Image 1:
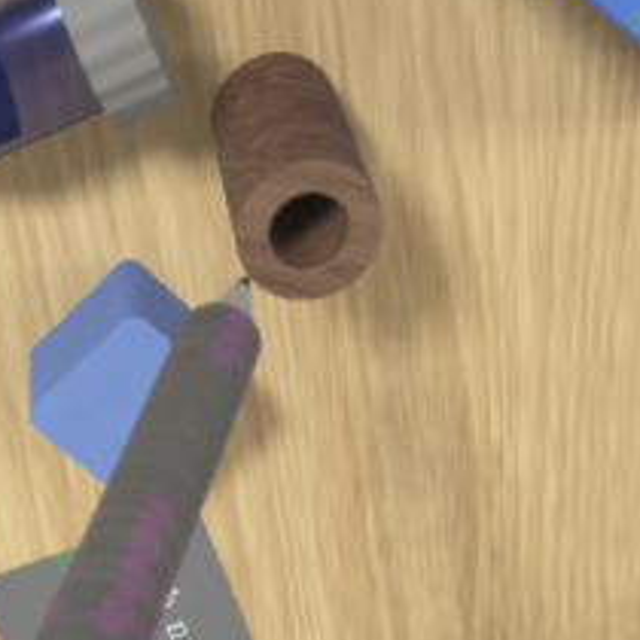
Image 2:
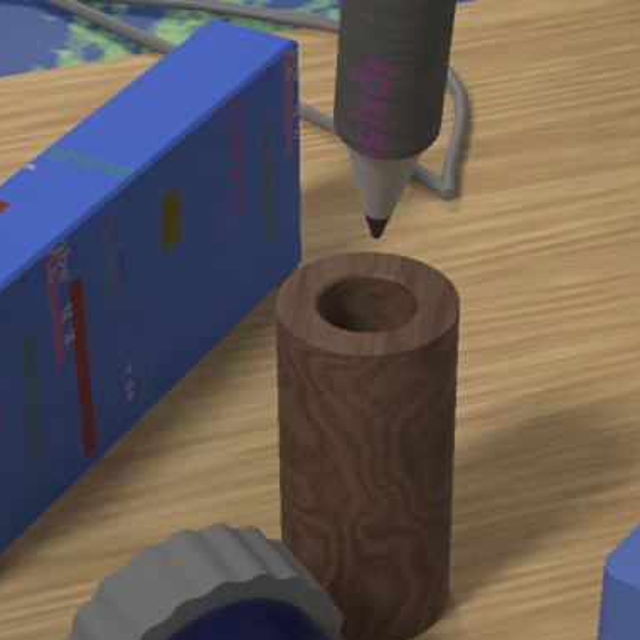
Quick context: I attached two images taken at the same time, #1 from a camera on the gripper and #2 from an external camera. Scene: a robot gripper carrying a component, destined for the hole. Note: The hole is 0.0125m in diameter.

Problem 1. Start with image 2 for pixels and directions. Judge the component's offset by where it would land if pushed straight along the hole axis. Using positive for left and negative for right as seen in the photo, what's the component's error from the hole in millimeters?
-0.9 mm
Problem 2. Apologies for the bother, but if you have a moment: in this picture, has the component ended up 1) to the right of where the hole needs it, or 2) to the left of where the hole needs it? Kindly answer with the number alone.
1
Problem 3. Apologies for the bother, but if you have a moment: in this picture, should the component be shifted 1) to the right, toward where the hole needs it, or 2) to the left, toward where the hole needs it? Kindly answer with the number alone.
2
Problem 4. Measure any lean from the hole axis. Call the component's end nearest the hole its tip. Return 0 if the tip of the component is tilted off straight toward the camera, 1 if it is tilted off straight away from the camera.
1
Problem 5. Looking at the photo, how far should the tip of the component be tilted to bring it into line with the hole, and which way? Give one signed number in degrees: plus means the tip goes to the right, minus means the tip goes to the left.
3°
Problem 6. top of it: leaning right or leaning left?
right
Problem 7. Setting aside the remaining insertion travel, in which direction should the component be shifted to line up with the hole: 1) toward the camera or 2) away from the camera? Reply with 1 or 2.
2
